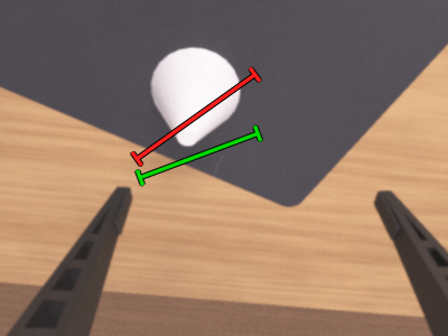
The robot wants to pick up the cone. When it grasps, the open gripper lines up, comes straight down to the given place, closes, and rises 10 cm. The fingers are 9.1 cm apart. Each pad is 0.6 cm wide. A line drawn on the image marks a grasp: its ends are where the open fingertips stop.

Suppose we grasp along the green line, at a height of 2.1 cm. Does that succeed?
No
